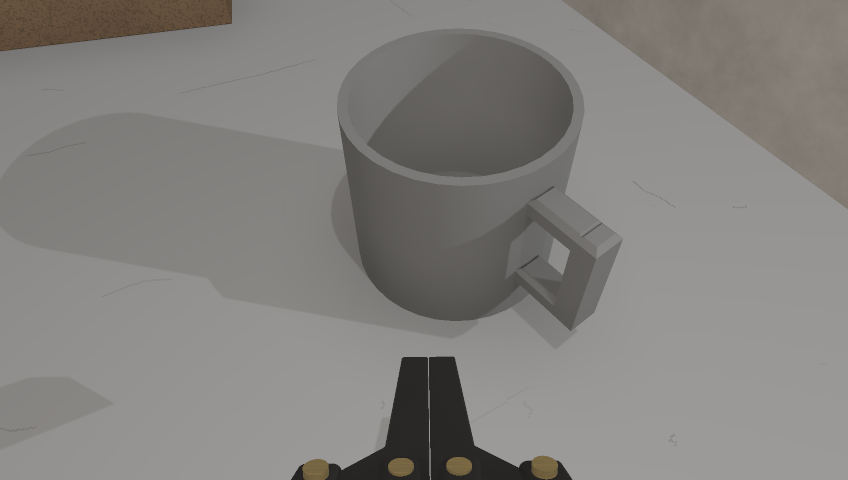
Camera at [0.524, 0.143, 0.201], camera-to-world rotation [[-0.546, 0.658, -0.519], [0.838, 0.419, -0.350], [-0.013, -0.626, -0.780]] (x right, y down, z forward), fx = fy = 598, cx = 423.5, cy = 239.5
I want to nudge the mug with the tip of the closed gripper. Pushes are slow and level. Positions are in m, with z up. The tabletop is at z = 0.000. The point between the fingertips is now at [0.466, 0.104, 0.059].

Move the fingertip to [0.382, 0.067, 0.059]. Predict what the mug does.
It slides along with almost no turn.
